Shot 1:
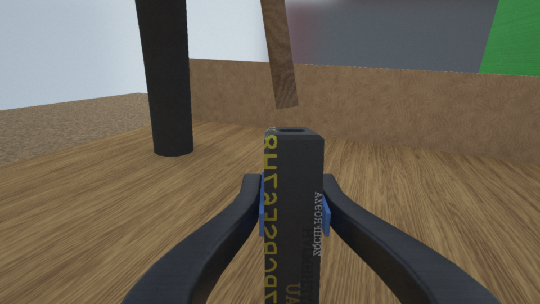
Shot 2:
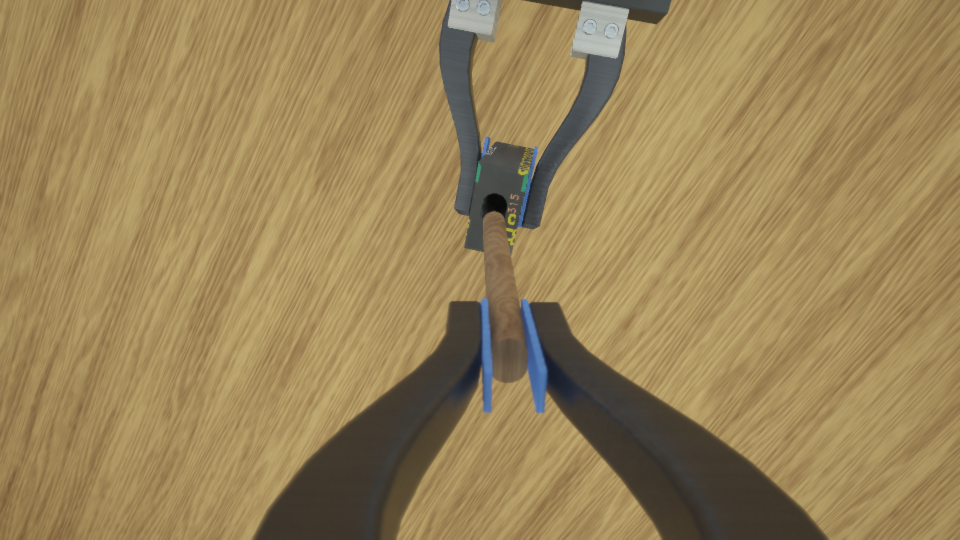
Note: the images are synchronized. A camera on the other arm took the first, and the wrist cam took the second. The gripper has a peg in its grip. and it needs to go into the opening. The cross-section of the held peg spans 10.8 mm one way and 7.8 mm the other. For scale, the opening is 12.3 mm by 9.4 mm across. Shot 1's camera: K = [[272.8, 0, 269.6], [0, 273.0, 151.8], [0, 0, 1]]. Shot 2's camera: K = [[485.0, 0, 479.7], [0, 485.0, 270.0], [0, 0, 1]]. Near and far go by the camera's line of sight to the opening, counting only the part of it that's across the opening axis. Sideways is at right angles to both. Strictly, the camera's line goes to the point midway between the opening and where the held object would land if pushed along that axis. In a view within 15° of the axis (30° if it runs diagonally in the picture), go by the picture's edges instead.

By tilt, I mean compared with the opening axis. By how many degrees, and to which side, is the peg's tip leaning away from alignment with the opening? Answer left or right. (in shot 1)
9 degrees, right
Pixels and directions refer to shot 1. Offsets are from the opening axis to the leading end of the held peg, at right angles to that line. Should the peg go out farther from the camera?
No
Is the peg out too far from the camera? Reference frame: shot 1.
Yes
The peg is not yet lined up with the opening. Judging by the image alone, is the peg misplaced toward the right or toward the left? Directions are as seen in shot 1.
Toward the left
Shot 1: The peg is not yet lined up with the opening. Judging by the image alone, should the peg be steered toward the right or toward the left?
Toward the right
